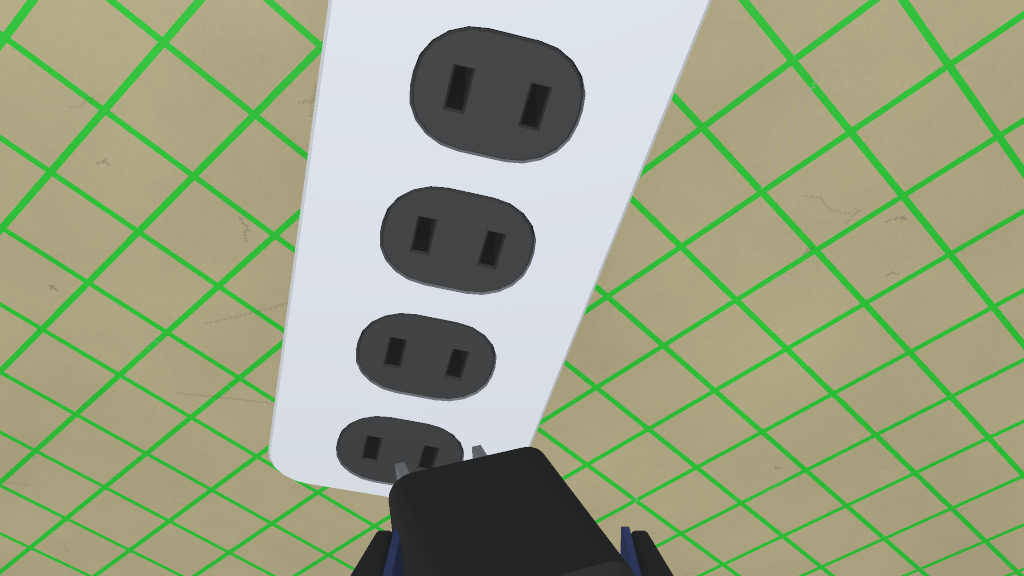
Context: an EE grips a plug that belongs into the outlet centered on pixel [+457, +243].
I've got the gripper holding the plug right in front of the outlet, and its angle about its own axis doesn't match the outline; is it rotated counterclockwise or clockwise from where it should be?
It's rotated 14° counterclockwise from where it should be.
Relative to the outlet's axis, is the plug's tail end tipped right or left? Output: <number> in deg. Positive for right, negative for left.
+17
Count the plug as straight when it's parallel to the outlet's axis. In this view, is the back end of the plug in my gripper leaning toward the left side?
No
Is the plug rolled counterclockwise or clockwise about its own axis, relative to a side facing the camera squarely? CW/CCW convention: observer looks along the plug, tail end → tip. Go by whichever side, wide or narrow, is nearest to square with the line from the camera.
clockwise
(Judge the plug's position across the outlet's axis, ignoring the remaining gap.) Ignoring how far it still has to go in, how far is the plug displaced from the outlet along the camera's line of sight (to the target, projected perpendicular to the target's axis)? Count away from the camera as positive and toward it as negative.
+17.0 mm
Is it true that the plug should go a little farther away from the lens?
No
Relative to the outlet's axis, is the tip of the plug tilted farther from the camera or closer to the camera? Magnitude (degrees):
22° farther
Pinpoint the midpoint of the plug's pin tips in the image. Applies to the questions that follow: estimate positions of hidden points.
[439, 470]
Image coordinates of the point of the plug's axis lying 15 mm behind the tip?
[465, 519]
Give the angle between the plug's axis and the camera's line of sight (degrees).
33
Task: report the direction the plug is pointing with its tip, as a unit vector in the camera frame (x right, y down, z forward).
[-0.33, -0.31, 0.89]
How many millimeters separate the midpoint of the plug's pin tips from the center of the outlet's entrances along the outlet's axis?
38.7 mm
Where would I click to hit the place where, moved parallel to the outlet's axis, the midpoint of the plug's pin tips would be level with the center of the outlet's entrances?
[453, 313]
